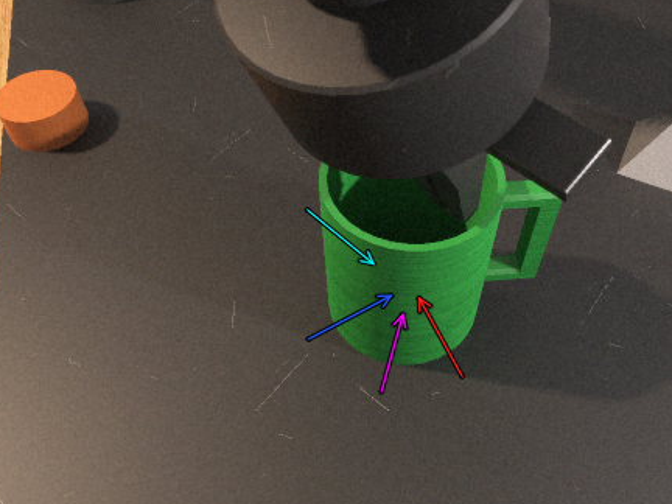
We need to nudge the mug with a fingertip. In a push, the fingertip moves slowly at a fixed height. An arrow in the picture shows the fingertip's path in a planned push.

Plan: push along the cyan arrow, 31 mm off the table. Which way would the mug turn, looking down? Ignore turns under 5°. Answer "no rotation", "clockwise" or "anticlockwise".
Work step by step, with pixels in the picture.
The push goes from (307, 209) to (373, 263).
In the picture, it goes mostly right.
The center of mass is at (418, 251). Projected to the push's height, it's at (417, 263).
The push's line passes below the center of mass.
Pushing right, below the center of mass, turns it counterclockwise.
Answer: anticlockwise
